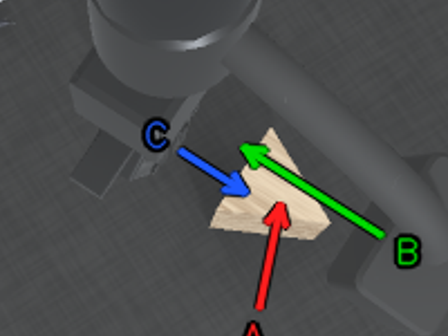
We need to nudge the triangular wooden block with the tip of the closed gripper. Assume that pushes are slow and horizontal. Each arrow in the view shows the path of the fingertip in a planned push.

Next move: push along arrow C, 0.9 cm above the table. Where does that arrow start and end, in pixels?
From (181, 151) to (244, 191)

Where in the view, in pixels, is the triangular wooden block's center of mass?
(266, 196)

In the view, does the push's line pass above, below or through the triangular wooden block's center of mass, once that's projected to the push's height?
Through it

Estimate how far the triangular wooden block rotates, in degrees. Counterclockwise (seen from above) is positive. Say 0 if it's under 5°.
0
